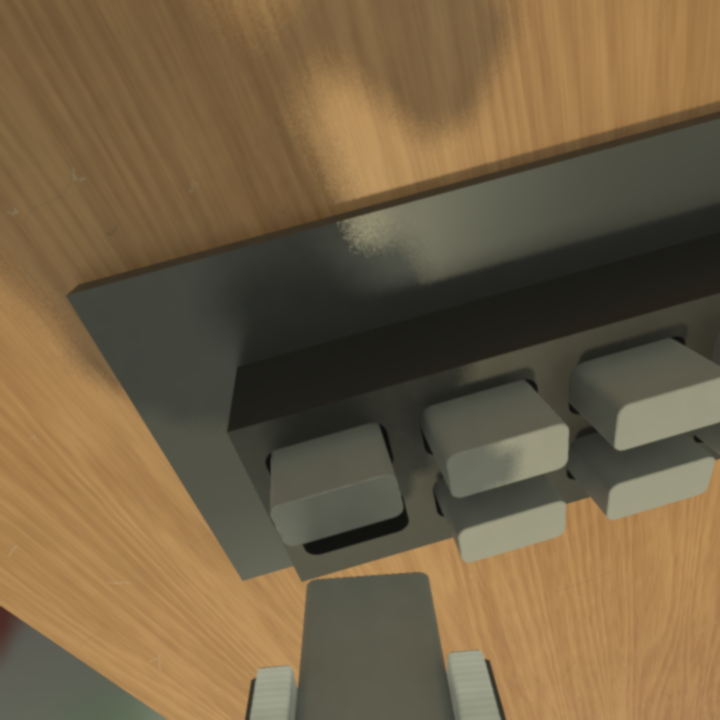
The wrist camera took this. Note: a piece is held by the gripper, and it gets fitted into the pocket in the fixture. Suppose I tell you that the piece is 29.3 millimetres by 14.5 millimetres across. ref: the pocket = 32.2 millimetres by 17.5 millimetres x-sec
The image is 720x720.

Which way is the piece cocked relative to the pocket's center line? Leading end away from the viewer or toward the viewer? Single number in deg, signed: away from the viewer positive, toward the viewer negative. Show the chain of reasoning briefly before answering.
If it were straight, the piece would be seen about 58° from end-on
It's seen about 56° from end-on
Its back end leans 58 - 56 = 2° toward the viewer, so its leading end points away from the viewer
So: 2
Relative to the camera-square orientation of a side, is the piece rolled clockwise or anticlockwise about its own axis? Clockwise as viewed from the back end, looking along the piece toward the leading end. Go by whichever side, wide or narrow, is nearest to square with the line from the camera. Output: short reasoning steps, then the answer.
Across its leading end, its midline runs from (308, 598) to (429, 589)
Square to the camera, that would run from (308, 597) to (429, 591)
So it's rolled about 2° anticlockwise
So: anticlockwise
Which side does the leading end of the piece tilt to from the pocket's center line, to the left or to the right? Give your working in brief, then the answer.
Leading end at (368, 594)
20 mm back along its center line: (373, 686)
If it were straight, that would be at (386, 686)
The difference has a component of 12.9 px to the left
At about 4.95 px/mm, that's 12.9 / 4.95 = 2.6 mm
Its back end leans asin(2.6 / 20) = 7° that way, so its leading end points to the right
So: right
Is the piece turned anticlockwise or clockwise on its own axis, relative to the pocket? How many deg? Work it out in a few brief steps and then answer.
Across its leading end, its midline runs from (308, 598) to (429, 589)
Matched to the pocket, that would run from (310, 604) to (428, 583)
So it's rolled about 9° clockwise
So: 9° clockwise
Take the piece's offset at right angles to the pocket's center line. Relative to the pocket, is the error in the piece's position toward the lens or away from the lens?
Toward the lens
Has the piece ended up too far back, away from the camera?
No
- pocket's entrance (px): (353, 524)
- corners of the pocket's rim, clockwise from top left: (291, 521), (401, 489), (411, 528), (308, 558)
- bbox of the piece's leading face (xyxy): [305, 570, 429, 616]
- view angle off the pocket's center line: 51°
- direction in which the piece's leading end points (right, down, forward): [-0.03, -0.47, 0.88]
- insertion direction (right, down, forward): [-0.16, -0.49, 0.86]
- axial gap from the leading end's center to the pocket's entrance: 23.7 mm
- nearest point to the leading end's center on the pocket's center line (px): (368, 602)
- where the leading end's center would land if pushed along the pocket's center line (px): (354, 516)
